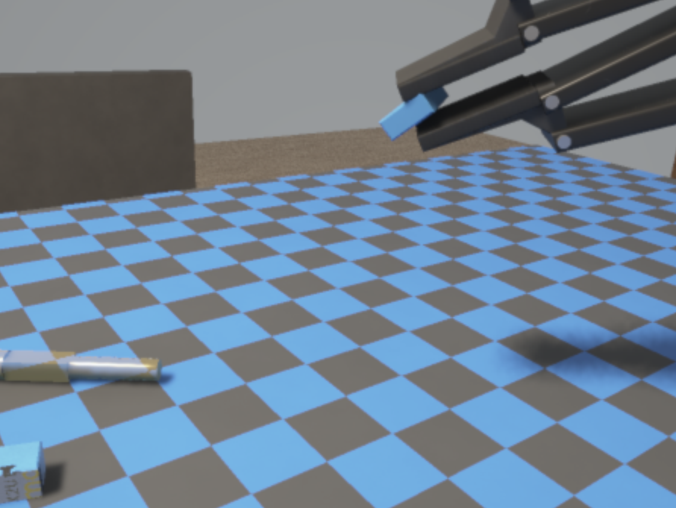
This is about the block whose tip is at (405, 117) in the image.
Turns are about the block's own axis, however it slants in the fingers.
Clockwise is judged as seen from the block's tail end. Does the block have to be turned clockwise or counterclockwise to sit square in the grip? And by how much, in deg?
Counterclockwise, 16°
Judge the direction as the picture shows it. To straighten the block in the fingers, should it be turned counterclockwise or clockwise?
Clockwise
